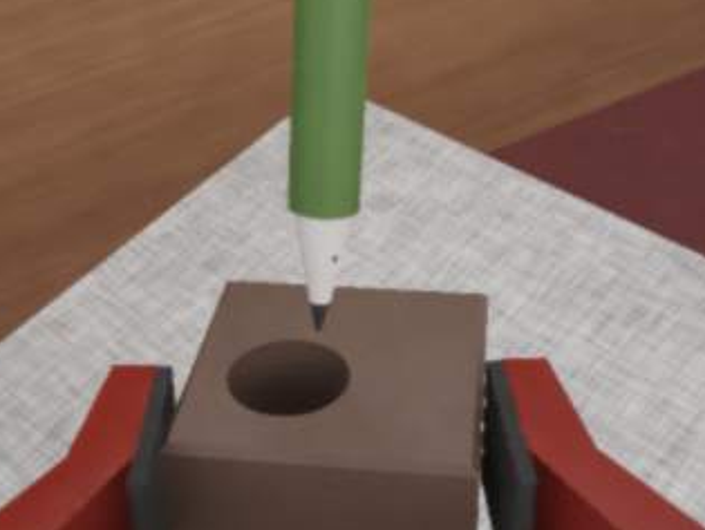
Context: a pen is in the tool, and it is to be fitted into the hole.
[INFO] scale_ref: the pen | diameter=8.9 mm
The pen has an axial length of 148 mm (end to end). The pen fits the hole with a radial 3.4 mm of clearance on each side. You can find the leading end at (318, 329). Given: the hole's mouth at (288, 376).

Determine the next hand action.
Swing the pen's rear end 5 degrees to the left and 9 degrees nearer to the camera, pivoting on its leading end. Move the pen 0.0041 m to the left and 0.0043 m nearer to the camera. Then slide it straight in.
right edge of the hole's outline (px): (350, 372)
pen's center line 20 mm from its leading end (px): (324, 181)
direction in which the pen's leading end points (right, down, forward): [-0.04, 0.93, 0.37]
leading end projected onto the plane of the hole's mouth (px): (319, 353)
